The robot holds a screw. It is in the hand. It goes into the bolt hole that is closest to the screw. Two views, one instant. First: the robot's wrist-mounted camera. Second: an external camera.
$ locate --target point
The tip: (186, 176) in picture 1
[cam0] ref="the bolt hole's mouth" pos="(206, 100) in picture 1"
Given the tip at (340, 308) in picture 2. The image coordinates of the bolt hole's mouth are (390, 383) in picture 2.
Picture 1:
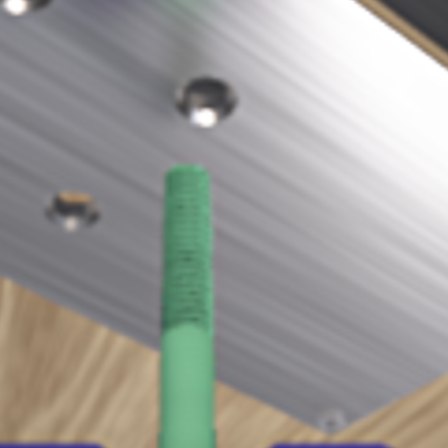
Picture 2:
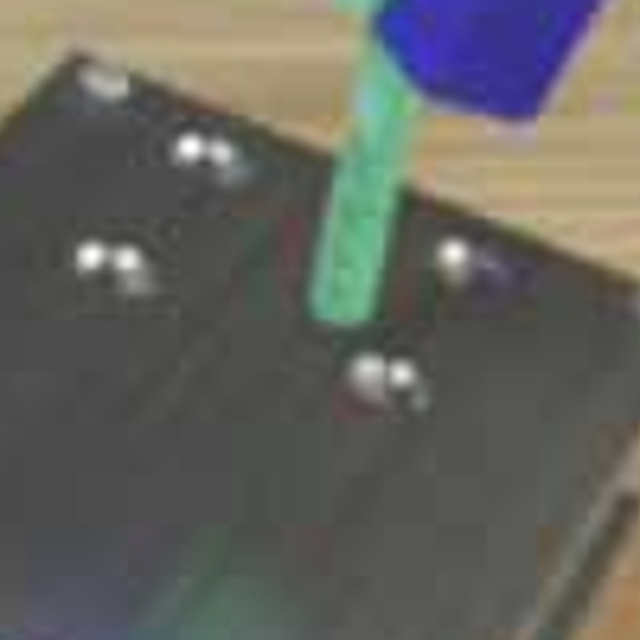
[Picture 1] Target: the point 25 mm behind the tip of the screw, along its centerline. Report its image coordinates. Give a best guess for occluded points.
(186, 385)

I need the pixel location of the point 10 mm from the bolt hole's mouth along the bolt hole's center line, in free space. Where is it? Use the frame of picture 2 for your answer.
(418, 297)

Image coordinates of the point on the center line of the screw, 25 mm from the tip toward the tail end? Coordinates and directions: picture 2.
(386, 85)

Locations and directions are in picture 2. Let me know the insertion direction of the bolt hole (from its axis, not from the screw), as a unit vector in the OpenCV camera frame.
[-0.31, 0.79, 0.53]

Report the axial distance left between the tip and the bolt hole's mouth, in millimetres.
7 mm

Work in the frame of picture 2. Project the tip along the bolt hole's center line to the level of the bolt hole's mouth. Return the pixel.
(322, 367)

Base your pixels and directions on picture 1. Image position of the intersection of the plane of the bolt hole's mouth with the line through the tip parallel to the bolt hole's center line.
(186, 134)

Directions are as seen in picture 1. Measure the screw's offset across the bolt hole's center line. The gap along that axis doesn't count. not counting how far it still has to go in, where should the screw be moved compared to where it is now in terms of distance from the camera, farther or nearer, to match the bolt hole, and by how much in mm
nearer, 6 mm

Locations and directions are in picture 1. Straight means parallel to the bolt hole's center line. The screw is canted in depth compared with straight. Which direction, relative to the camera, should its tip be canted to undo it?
Away from the camera

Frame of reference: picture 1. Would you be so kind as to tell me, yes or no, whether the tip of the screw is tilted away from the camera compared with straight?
No

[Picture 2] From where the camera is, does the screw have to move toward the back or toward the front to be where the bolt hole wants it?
back

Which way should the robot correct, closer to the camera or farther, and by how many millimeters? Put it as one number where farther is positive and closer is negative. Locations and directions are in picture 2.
+1 mm
